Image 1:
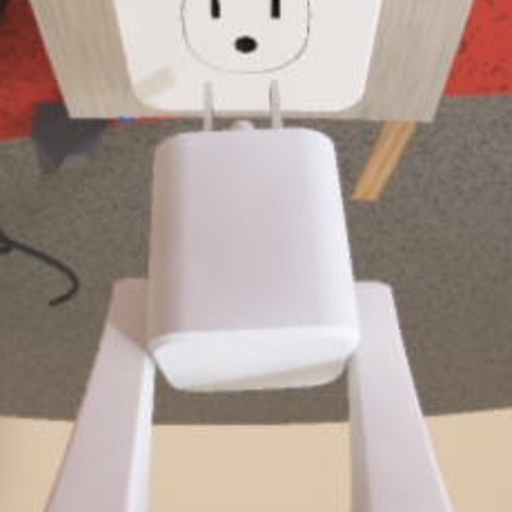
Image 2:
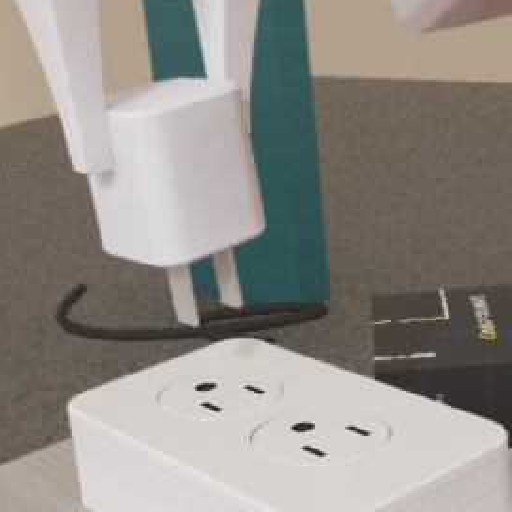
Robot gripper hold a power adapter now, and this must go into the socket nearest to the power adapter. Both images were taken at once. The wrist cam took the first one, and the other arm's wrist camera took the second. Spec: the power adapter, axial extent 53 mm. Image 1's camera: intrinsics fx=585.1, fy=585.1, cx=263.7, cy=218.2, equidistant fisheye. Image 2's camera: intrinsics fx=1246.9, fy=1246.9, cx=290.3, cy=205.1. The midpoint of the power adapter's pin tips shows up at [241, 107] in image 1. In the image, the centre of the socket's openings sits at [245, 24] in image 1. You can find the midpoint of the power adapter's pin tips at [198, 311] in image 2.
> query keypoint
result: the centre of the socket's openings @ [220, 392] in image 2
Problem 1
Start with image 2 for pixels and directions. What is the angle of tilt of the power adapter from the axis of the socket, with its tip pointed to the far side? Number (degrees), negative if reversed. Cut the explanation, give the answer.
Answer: +1
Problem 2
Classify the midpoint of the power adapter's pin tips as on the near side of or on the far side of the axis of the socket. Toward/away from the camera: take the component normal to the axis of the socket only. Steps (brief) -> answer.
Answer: Image 2: tip at [198, 311], socket at [220, 392]
Image 1: tip at [241, 107], socket at [245, 24]
Let g be the gap along the axis, d the offset away from image 2's camera, and s the offset to the right in image 2
s ≈ -2.9 mm
In image 2 it looks 19.7 mm out along the axis: 0.92 g + 0.38 d = 19.7
In image 1 it looks -0.1 mm across the axis (right is positive): -0.52 d - 0.86 s = -0.1
Solving: g = 19.4 mm, d = 5.0 mm
So: Far side
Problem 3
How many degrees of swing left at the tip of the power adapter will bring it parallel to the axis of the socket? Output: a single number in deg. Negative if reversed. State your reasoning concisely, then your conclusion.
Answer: Tip at [198, 311]
50 mm back along its center line: [158, 106]
If it were straight, that would be at [174, 104]
The difference has a component of 15.4 px left
At about 4.41 px/mm, that's 15.4 / 4.41 = 3.5 mm
Its rear end leans asin(3.5 / 50) = 4° that way, so its tip points right
So: +4
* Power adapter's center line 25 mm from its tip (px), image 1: [246, 214]
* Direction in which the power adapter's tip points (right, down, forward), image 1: [-0.06, -0.87, 0.50]
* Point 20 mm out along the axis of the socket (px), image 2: [211, 313]
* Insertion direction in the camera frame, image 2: [0.09, 0.96, 0.25]
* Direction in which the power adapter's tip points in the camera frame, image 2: [0.16, 0.95, 0.27]
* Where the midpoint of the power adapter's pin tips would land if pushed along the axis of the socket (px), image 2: [207, 386]
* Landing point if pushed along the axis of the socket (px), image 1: [244, 44]
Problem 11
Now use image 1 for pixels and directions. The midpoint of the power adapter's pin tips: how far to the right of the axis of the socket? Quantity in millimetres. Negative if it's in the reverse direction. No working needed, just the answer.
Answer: -0.1
